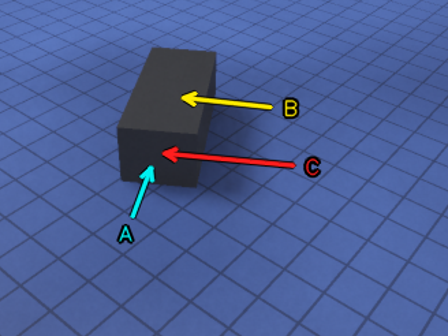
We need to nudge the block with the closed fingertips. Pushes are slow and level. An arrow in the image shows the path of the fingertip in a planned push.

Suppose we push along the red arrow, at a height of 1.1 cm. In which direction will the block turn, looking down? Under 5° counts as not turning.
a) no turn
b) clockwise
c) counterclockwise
b

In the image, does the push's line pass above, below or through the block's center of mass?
Below it

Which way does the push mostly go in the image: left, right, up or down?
left

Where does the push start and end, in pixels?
From (293, 165) to (164, 153)
